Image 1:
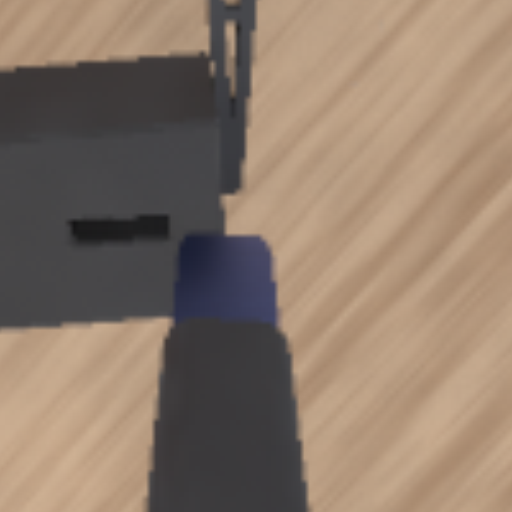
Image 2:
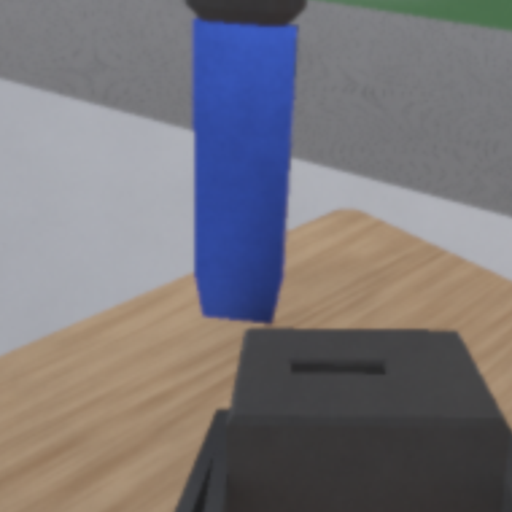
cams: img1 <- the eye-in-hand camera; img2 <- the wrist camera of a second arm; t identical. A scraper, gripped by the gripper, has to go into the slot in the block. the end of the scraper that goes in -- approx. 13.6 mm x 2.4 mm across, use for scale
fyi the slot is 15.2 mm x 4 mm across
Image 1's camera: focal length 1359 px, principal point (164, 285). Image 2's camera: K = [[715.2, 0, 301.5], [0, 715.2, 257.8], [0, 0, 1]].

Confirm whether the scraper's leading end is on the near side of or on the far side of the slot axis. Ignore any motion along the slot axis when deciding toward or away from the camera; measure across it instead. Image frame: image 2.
near side
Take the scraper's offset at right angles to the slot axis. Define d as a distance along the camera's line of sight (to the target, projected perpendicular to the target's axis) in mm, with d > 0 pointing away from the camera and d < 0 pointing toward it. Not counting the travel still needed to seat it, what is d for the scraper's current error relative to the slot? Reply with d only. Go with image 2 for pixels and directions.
-1.3
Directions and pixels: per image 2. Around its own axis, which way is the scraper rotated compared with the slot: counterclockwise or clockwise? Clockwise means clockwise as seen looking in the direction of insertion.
clockwise
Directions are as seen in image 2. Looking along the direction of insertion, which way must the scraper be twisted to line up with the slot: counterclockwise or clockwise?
counterclockwise
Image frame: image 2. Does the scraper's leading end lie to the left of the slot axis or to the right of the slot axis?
left
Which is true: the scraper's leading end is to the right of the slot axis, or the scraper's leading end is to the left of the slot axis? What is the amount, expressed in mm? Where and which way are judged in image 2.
left, 16.0 mm
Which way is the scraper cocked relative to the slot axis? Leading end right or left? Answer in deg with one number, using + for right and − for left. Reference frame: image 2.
-3
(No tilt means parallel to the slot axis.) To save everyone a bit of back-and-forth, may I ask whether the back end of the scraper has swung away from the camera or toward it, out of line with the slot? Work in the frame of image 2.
Toward
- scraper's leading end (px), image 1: (224, 238)
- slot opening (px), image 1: (120, 230)
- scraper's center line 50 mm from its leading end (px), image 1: (225, 376)
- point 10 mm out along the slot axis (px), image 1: (120, 259)
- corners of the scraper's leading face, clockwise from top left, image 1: (188, 232), (261, 236), (261, 243), (187, 239)
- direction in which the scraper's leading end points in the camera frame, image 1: [0.04, -0.36, 0.93]
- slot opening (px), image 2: (338, 366)
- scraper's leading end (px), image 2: (237, 319)
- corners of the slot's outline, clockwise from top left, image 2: (291, 360), (383, 361), (386, 372), (291, 371)
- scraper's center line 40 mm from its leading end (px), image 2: (245, 57)
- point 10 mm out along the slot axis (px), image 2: (339, 308)
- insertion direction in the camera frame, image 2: [-0.01, 0.96, 0.29]
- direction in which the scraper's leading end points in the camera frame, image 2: [-0.06, 0.91, 0.42]
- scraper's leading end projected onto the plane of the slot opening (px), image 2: (238, 369)
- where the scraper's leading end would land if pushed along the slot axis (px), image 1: (221, 213)
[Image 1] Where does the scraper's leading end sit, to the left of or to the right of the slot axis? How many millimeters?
right, 16.0 mm
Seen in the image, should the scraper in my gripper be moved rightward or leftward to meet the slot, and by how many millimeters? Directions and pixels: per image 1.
Leftward, 16.0 mm
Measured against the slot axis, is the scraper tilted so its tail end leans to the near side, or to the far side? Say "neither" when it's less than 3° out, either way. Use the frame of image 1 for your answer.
near side
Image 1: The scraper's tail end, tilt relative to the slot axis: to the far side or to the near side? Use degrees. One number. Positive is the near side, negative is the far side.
+8
